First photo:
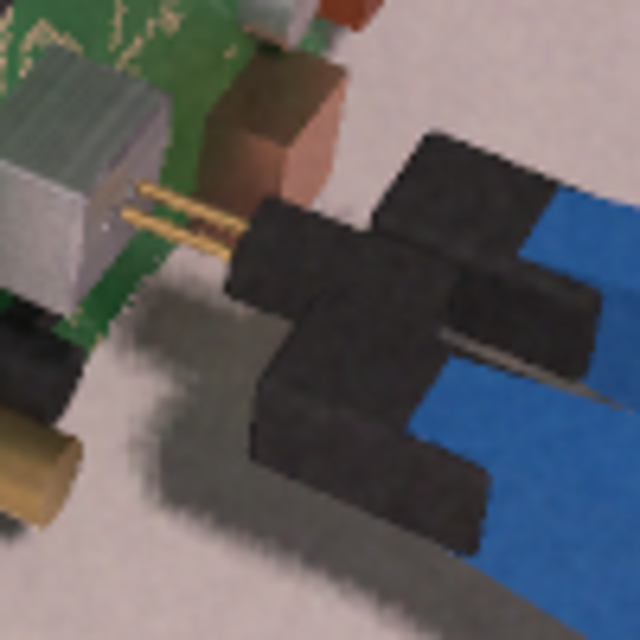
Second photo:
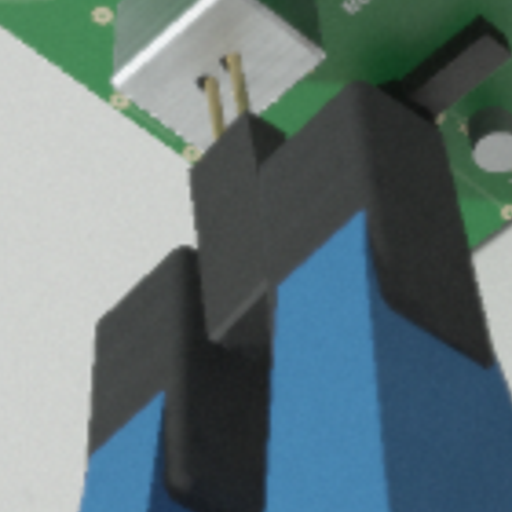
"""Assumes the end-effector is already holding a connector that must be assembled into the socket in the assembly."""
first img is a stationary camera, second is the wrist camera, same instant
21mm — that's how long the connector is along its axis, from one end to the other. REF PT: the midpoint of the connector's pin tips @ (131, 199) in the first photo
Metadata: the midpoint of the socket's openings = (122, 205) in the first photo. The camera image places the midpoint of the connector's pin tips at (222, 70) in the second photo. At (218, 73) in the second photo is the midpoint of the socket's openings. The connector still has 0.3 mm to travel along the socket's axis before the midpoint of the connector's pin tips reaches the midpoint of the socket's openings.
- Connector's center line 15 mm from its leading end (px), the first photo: (356, 287)
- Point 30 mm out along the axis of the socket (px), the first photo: (565, 397)
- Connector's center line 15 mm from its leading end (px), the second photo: (252, 239)
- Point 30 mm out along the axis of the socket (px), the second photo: (236, 502)
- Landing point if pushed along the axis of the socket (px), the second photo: (222, 67)
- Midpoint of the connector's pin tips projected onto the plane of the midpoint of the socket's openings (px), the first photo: (127, 197)

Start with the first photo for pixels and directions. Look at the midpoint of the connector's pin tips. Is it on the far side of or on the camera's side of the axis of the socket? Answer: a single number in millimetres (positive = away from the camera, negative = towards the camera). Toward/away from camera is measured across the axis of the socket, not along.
0.3

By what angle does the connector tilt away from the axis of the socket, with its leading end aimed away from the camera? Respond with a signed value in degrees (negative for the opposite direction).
-5

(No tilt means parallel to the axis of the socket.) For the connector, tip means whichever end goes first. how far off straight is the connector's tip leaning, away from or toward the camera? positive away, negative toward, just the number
-5°

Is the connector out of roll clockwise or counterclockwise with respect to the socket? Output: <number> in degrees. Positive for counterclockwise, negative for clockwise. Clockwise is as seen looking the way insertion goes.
4

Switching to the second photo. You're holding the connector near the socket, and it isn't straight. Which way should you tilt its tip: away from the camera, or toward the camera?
toward

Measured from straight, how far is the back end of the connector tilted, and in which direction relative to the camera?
2°, toward the camera
